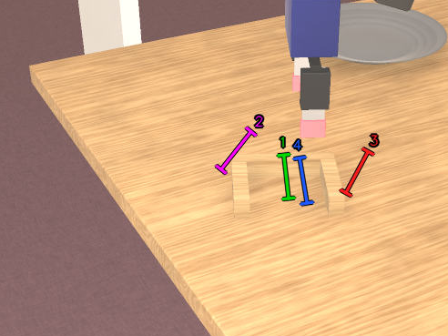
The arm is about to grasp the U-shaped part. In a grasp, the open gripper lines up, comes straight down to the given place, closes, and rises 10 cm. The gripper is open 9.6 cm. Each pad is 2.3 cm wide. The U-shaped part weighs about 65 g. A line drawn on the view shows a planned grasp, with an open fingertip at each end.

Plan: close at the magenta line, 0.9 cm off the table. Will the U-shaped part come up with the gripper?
No
